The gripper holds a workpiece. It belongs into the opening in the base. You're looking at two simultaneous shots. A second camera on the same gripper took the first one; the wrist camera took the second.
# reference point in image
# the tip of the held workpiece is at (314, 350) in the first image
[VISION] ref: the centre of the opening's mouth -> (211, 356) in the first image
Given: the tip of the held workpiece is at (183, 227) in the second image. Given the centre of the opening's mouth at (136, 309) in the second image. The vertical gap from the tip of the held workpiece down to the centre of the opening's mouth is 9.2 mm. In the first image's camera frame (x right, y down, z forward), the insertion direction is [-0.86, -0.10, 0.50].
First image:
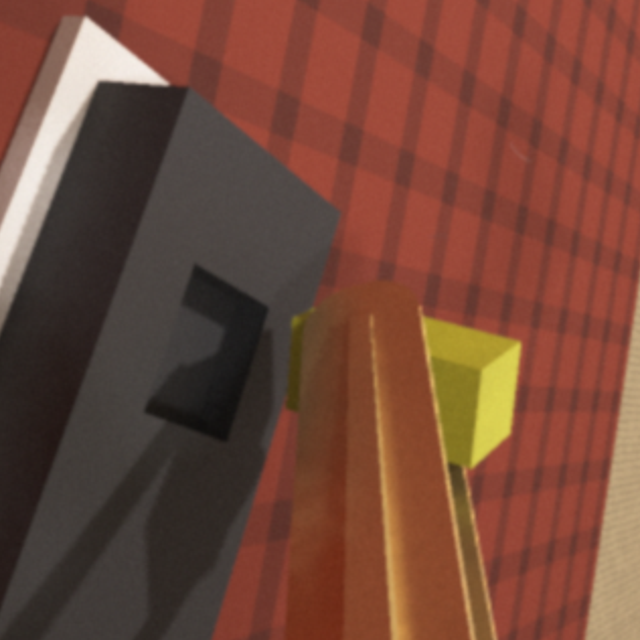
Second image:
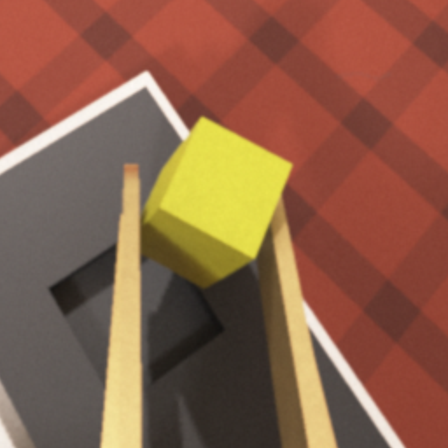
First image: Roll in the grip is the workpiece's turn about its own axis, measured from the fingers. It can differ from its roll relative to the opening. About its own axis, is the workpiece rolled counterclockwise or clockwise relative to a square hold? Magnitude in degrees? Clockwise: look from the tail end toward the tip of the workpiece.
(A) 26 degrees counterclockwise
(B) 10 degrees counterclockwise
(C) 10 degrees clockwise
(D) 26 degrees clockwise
D

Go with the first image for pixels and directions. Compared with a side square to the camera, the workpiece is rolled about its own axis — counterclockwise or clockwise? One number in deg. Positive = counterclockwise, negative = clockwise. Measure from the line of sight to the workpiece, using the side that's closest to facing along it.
24

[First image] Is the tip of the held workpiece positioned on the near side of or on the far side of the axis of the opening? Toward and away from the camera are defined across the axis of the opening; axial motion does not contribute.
far side

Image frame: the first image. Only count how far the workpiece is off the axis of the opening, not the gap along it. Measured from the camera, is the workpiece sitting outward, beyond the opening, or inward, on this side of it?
Outward

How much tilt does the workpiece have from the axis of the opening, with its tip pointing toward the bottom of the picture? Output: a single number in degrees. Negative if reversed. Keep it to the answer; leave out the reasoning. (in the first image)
-3

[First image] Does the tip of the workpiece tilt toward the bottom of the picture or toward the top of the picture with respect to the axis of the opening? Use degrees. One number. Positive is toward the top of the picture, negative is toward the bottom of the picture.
3

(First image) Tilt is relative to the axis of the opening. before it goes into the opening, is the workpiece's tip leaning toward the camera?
yes

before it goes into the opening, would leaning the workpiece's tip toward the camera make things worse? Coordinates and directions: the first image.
yes

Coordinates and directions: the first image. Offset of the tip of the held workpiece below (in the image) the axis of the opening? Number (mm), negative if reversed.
-4.1

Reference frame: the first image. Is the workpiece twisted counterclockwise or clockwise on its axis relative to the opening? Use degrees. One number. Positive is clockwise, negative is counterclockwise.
-31

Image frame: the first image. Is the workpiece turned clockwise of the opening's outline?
No.
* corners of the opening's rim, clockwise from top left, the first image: (194, 262), (269, 307), (226, 442), (143, 412)
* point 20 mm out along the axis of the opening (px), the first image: (327, 383)
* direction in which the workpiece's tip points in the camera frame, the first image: [-0.87, -0.17, 0.47]
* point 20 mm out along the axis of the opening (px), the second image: (148, 291)
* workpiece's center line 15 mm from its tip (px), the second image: (203, 208)
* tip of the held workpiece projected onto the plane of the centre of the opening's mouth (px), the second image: (176, 238)
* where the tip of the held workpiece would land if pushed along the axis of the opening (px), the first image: (264, 339)
